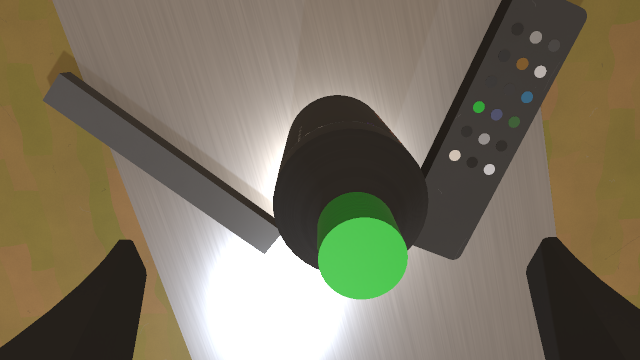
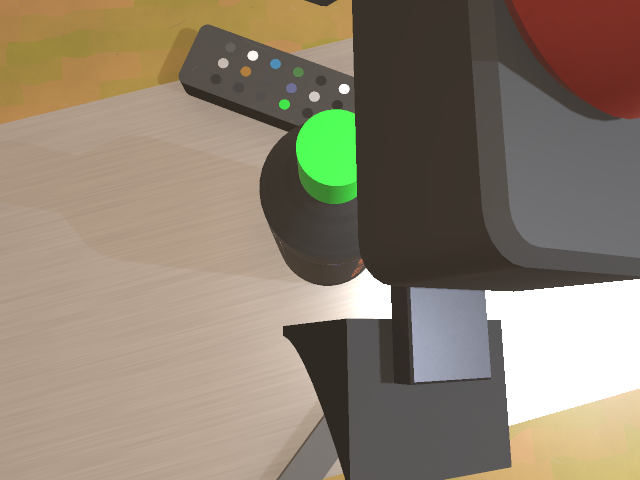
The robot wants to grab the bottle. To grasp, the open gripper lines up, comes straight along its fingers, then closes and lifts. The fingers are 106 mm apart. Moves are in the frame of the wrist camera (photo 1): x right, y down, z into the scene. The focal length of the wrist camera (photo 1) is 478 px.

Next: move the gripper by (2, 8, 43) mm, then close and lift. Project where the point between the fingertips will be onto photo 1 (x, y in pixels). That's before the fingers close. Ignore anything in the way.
(337, 259)

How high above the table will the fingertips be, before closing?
147 mm

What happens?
It's held firmly, and lifts cleanly.
